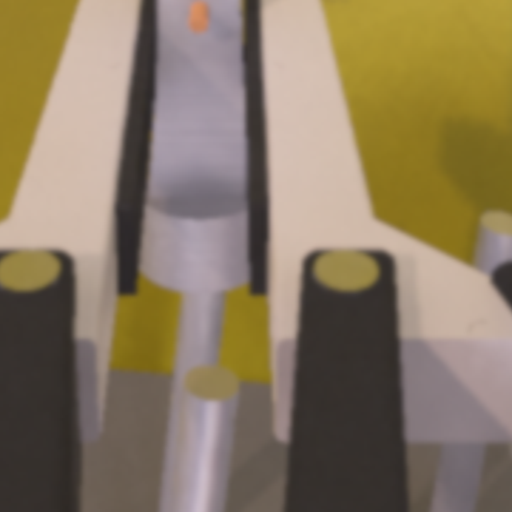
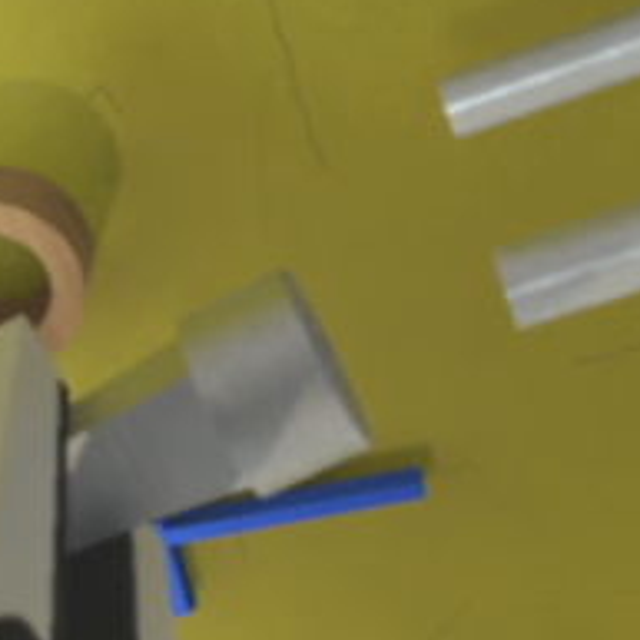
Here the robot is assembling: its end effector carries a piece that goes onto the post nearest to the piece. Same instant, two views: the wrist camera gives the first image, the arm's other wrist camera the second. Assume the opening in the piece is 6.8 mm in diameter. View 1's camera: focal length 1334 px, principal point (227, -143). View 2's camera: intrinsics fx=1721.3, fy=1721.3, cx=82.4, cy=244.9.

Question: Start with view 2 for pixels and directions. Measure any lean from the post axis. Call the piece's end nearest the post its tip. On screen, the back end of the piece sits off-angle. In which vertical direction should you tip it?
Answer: Up
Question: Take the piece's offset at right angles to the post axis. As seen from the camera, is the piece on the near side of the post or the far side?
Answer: far
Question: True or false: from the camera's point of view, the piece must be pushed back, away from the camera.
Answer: False
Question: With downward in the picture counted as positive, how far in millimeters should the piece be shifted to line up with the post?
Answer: -1 mm
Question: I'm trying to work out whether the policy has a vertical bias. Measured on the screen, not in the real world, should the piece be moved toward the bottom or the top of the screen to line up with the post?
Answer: Top
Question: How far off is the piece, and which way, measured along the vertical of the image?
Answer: 1 mm toward the bottom
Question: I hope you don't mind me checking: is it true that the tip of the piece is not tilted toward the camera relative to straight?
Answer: Yes
